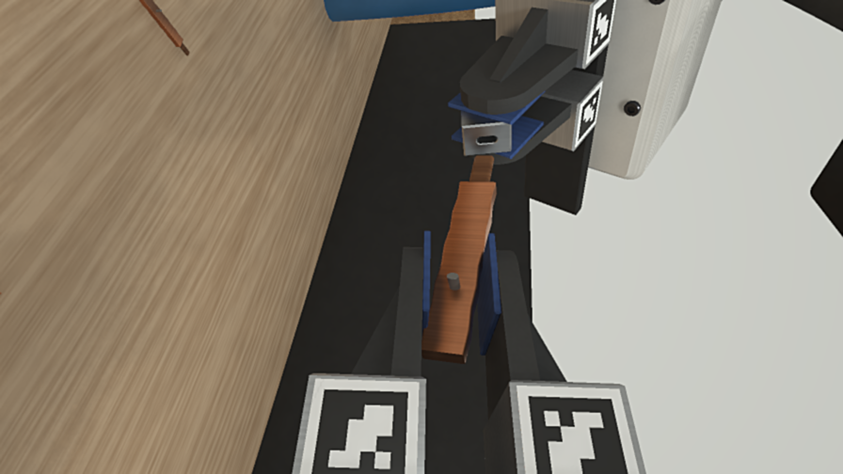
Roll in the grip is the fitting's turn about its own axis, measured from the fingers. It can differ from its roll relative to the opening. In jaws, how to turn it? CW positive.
+12.2°
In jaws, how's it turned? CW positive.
-12.2°
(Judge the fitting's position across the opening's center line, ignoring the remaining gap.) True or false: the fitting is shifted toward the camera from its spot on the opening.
False
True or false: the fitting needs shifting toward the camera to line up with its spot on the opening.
True
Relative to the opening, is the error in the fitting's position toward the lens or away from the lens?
Away from the lens
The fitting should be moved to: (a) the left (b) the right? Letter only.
b
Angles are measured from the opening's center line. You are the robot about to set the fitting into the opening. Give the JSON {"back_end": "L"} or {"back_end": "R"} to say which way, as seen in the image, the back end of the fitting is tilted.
{"back_end": "L"}
